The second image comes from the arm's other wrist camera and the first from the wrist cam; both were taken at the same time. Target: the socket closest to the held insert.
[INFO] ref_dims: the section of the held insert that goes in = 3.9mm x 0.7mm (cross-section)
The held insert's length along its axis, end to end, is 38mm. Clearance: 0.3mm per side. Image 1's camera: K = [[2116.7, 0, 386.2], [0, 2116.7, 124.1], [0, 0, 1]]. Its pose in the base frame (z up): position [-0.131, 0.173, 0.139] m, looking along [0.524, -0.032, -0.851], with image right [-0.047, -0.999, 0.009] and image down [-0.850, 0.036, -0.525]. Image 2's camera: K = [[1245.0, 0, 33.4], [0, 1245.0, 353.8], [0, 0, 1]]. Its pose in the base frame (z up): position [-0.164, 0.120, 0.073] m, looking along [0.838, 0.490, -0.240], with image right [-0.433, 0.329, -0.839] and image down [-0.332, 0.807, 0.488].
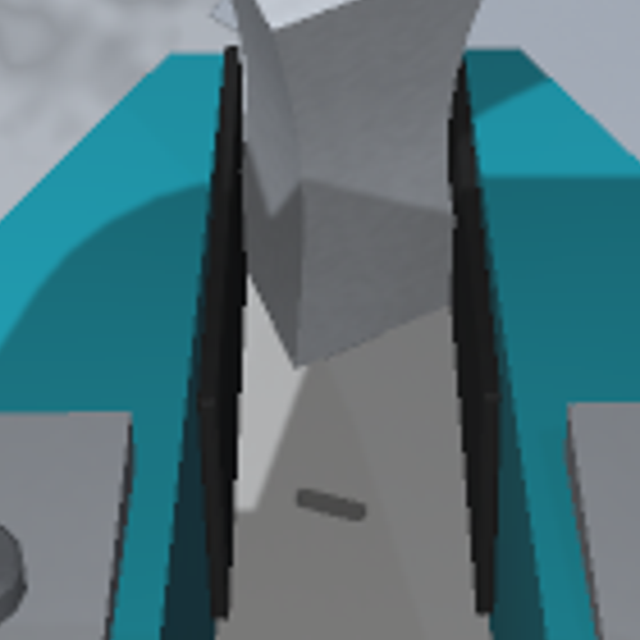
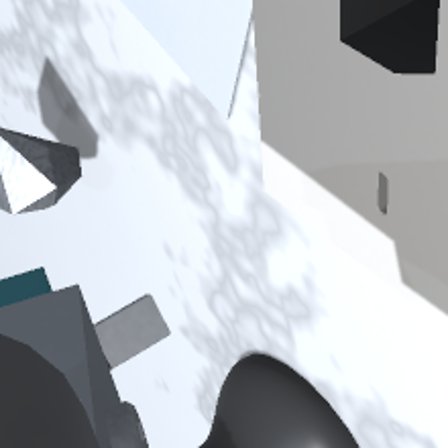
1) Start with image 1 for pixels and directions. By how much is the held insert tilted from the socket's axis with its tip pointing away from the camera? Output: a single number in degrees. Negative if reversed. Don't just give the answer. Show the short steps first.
Tip at (349, 342)
30 mm back along its center line: (345, 21)
If it were straight, that would be at (345, 21)
The difference has a component of 0.0 px towards the camera
At about 20.22 px/mm, that's 0.0 / 20.22 = 0.0 mm
Its tail end leans asin(0.0 / 30) = 0° that way
=> 0

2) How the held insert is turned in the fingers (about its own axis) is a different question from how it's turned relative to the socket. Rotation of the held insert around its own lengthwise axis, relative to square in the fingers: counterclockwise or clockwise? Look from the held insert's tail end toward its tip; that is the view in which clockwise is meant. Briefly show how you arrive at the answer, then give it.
Across its tip, its midline runs from (315, 357) to (383, 328)
Square in the fingers, that would run from (312, 343) to (387, 342)
So it's rolled about 24° counterclockwise
=> Counterclockwise

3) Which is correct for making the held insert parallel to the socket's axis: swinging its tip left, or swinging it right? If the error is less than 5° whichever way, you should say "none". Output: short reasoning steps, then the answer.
Tip at (349, 342)
30 mm back along its center line: (345, 21)
If it were straight, that would be at (345, 21)
The difference has a component of 0.0 px left
At about 24.51 px/mm, that's 0.0 / 24.51 = 0.0 mm
Its tail end leans asin(0.0 / 30) = 0° that way
=> none

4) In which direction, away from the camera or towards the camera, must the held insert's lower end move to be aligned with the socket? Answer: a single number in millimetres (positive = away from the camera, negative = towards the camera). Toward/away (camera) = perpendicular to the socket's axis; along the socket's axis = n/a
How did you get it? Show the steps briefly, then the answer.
Image 1: tip at (349, 342), socket at (331, 503)
Image 2: tip at (159, 313), socket at (381, 194)
Let g be the gap along the axis, d the offset away from image 1's camera, and s the offset to the right in image 1
s ≈ 1.3 mm
In image 1 it looks 8.3 mm out along the axis: 0.37 g + 0.93 d - 0.01 s = 8.3
In image 2 it looks 19.9 mm out along the axis: 0.86 g + 0.43 d - 0.28 s = 19.9
Solving: g = 23.8 mm, d = -0.5 mm
=> 0.5

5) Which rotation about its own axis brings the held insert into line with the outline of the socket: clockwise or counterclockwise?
Clockwise

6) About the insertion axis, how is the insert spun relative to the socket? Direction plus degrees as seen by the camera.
CCW 40°

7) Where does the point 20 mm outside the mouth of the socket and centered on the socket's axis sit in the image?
(326, 366)

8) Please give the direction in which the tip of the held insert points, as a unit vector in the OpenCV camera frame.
[-0.01, 0.53, 0.85]

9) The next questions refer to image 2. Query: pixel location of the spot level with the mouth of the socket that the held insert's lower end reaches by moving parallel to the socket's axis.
(382, 182)

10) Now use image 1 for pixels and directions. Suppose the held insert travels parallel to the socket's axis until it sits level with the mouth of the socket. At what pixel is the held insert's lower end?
(352, 510)

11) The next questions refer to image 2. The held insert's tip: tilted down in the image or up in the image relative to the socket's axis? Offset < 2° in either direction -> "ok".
ok

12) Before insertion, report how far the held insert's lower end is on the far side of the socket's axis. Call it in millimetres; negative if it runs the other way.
-1.1

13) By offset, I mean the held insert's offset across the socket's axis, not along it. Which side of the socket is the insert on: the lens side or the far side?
the lens side
